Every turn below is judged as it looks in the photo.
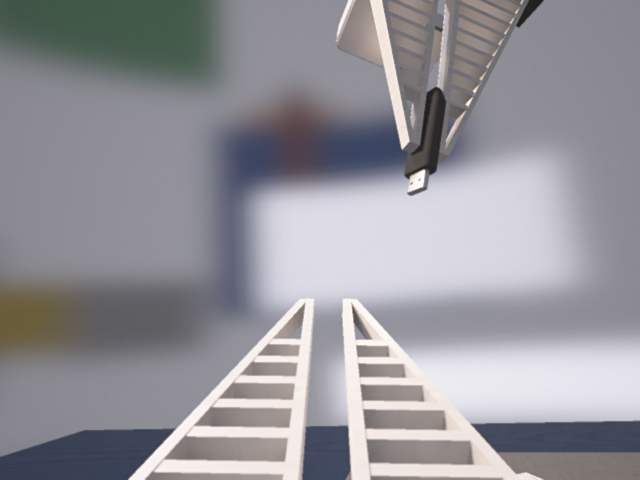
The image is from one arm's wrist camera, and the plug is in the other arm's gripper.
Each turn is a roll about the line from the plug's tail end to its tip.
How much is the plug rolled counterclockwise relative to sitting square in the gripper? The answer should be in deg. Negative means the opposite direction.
-17
